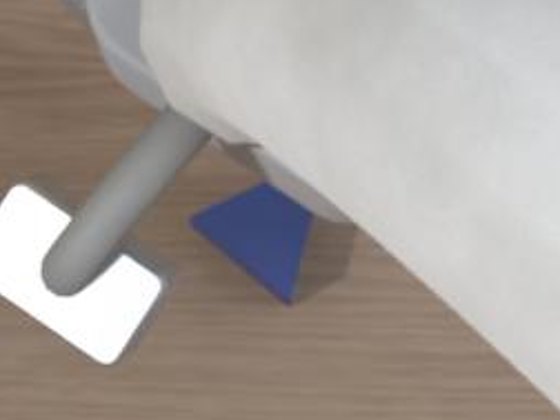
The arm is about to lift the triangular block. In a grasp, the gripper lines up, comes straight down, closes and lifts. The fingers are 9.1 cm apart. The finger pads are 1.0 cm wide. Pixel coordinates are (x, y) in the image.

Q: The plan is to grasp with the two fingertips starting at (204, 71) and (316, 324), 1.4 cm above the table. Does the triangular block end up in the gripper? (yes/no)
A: yes
